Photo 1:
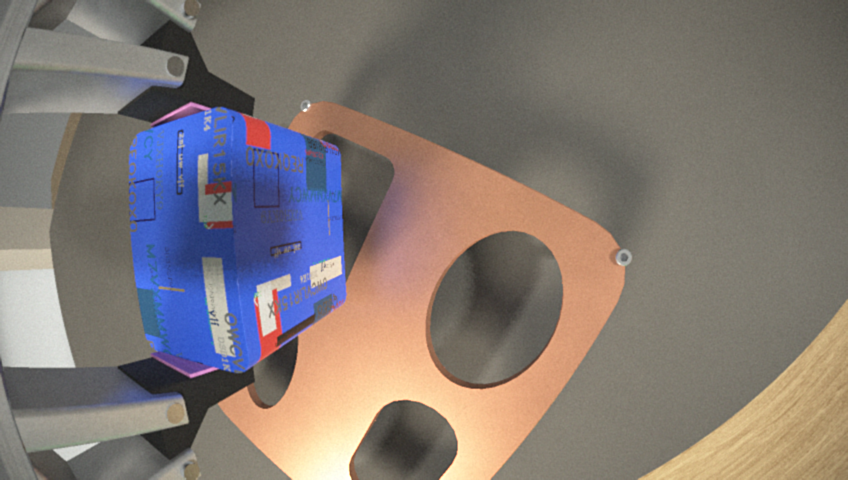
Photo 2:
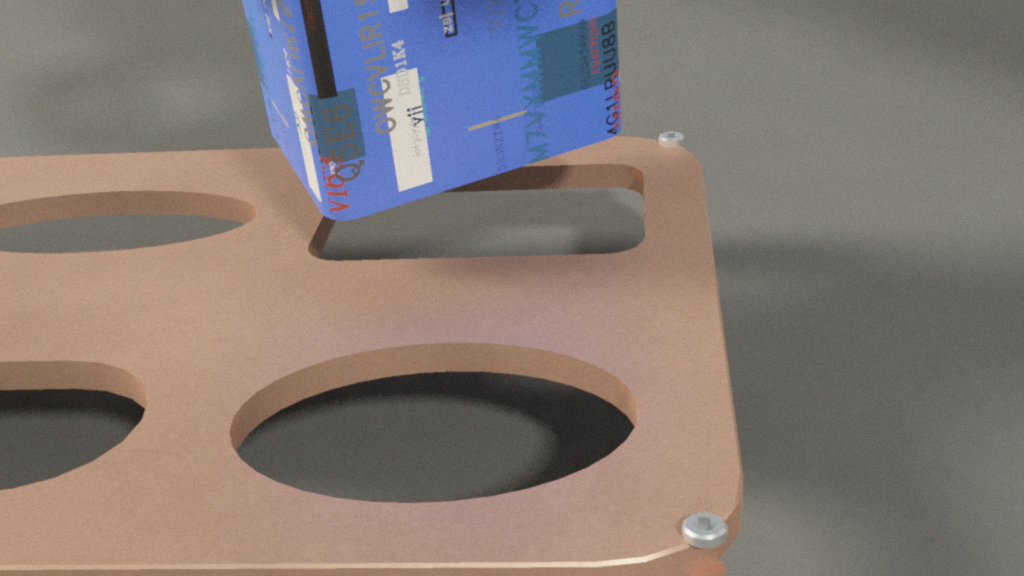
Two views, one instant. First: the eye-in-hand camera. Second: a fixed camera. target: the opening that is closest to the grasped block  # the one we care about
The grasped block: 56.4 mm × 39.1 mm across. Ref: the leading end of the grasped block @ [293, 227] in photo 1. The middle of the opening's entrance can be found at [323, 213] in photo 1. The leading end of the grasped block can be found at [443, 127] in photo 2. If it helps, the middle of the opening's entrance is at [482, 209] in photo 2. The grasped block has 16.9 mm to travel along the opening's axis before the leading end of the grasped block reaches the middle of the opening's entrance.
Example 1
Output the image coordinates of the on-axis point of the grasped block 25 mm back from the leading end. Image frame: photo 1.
[250, 233]
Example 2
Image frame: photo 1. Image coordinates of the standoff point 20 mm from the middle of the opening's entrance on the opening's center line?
[290, 210]
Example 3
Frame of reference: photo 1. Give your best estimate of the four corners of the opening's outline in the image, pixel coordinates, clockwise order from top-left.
[317, 126], [400, 163], [335, 308], [265, 254]
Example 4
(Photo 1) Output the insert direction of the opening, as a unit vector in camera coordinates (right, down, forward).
[0.35, 0.00, 0.94]
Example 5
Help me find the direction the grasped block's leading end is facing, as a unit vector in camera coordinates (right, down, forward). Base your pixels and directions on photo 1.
[0.18, -0.10, 0.98]
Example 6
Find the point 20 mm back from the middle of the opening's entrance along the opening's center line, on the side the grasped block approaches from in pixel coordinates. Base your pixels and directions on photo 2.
[474, 107]
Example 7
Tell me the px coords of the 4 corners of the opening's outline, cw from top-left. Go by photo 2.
[345, 172], [642, 162], [645, 252], [300, 261]
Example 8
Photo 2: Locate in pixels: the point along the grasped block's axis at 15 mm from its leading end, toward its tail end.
[433, 54]
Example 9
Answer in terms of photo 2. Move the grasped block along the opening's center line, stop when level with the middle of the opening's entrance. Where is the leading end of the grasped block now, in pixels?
[451, 213]
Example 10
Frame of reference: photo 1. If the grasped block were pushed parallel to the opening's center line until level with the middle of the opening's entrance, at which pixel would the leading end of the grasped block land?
[321, 228]
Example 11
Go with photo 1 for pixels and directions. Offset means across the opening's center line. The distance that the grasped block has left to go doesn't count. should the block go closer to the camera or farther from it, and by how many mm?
closer to the camera, 0.7 mm
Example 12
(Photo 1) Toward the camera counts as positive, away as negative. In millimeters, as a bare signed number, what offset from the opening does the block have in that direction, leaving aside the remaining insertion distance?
-0.7
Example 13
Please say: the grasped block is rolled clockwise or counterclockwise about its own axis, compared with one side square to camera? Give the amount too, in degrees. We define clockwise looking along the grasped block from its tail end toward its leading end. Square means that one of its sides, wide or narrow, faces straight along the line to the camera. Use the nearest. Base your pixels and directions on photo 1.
5° clockwise
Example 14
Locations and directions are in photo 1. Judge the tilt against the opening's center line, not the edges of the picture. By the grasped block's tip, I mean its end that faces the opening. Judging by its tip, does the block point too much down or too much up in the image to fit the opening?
up
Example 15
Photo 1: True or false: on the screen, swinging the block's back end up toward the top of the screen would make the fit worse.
False
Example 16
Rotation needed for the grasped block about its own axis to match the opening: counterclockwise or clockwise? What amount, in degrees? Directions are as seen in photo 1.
28° clockwise
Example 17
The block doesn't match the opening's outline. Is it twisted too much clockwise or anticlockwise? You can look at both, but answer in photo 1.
anticlockwise
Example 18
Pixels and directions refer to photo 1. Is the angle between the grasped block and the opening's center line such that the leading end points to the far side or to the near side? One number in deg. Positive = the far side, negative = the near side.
11
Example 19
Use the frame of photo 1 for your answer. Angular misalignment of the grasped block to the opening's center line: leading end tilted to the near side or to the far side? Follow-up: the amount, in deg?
11° to the far side
